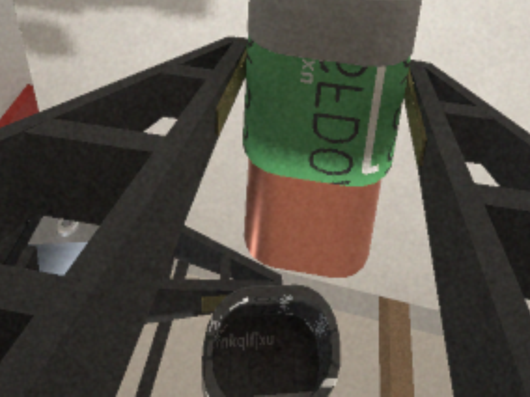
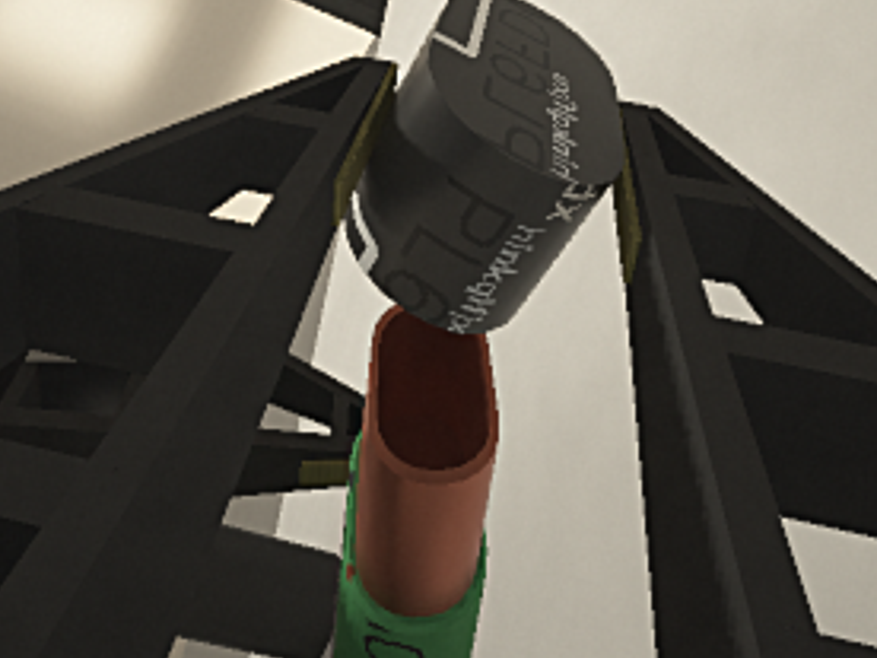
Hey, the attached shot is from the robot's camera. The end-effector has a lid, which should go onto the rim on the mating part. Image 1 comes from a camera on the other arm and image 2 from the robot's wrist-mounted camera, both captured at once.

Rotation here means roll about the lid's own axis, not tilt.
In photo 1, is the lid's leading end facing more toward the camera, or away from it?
Toward
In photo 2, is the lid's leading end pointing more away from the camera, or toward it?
Away
